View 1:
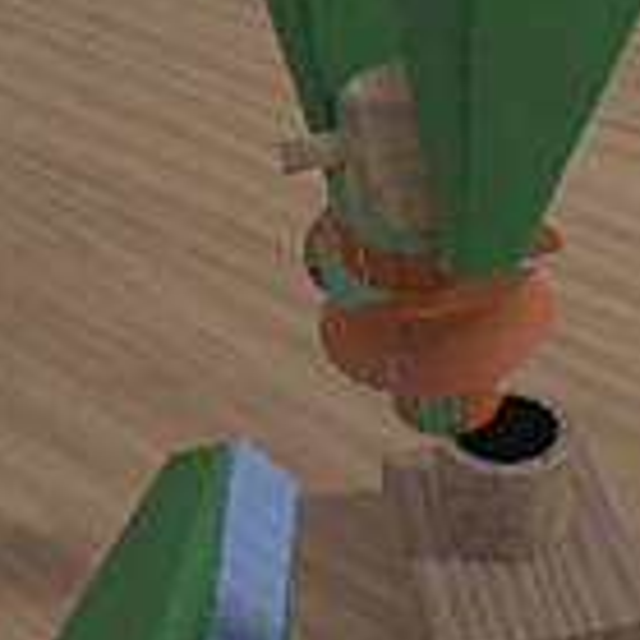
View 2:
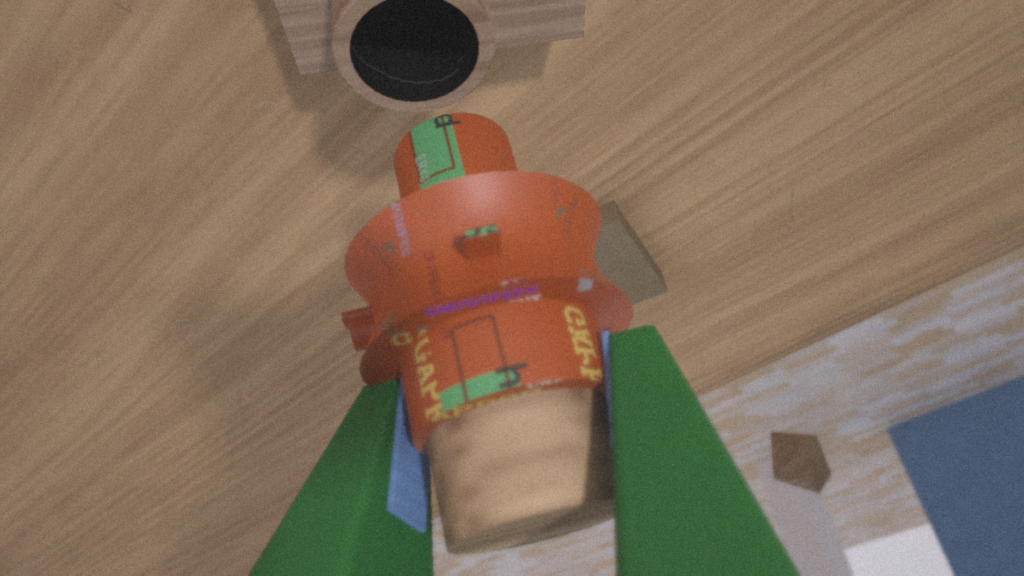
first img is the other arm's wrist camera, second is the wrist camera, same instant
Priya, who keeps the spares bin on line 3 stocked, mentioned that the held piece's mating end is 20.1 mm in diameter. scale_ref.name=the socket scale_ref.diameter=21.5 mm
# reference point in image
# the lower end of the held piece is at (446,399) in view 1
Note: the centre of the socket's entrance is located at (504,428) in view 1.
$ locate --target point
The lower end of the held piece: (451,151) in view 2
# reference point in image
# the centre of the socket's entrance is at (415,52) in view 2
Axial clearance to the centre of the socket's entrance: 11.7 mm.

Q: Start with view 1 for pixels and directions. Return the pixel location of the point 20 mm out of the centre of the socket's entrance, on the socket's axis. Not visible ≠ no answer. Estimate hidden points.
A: (507,344)
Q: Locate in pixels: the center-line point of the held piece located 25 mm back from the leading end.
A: (433,295)
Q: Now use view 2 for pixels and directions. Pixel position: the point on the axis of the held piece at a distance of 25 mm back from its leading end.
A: (481,275)
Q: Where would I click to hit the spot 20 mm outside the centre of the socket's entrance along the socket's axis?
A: (425,136)
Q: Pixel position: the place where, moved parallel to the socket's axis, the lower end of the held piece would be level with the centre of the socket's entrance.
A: (444,104)
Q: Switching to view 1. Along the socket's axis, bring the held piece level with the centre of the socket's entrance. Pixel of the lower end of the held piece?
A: (446,447)
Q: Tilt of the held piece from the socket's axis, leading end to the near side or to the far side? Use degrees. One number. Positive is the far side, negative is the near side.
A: 6.0
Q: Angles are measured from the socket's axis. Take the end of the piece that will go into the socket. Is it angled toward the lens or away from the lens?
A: Away from the lens
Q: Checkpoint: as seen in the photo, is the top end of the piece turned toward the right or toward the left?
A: left
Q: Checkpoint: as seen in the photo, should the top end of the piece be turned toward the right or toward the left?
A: right
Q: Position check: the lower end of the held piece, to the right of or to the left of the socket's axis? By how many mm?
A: Left, 11.1 mm
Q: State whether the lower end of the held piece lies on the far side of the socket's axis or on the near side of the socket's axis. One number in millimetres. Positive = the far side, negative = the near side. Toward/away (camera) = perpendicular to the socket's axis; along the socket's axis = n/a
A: -6.2
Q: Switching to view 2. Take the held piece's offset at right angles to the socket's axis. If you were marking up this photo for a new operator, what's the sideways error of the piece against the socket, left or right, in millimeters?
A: Right, 3.9 mm
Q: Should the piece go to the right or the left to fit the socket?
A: It should go to the left.
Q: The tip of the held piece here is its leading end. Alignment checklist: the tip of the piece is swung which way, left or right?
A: left
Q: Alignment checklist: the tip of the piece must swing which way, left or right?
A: right
